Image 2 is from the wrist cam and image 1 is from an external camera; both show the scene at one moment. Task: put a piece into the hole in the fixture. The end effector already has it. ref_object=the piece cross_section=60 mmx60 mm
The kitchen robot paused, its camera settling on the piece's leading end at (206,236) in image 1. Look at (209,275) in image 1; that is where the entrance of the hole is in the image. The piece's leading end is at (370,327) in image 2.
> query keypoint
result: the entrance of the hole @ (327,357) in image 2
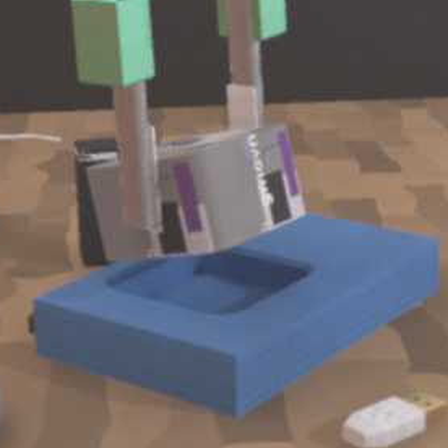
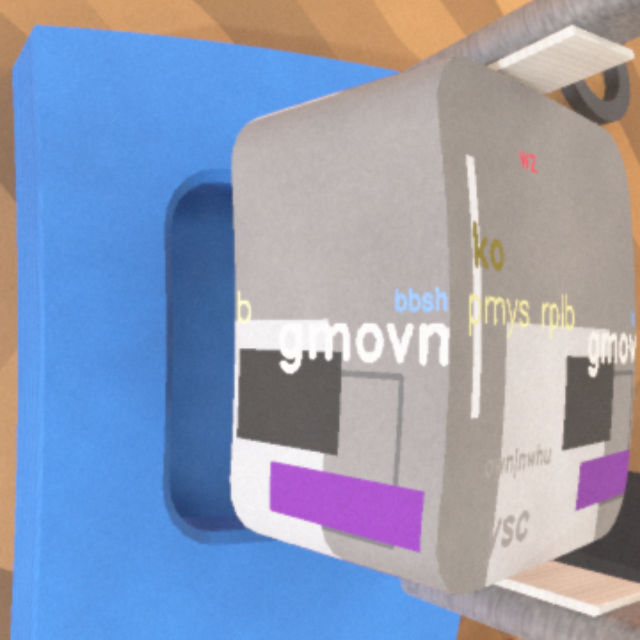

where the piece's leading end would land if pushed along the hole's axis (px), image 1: (207,280)
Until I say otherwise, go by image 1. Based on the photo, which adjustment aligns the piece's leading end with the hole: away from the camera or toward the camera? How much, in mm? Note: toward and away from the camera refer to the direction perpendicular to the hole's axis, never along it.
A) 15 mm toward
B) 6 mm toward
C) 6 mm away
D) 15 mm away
C
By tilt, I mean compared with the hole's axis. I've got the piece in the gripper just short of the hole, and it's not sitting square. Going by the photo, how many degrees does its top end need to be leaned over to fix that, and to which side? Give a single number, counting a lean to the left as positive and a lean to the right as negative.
-11°
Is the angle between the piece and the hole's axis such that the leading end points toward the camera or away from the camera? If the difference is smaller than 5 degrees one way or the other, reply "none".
toward
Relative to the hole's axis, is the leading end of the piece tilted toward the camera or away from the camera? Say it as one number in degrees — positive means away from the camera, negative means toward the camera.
-10
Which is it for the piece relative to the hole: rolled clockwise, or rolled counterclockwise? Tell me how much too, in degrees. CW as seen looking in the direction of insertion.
0 degrees
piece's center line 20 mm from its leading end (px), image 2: (472,328)
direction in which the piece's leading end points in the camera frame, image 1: [0.22, 0.97, 0.05]
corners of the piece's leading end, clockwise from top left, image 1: (97,262), (195,223), (313,211), (219,252)
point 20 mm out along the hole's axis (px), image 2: (392,359)
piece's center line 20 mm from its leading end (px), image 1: (194,185)
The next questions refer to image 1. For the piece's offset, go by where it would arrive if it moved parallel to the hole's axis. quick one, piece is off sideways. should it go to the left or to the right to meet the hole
to the right
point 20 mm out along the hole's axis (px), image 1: (208,225)
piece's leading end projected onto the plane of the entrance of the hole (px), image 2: (314,329)
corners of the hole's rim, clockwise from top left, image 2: (172,176), (442,202), (439,513), (170,536)
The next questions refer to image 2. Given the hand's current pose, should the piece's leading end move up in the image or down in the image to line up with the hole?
down
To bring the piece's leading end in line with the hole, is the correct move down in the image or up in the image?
down
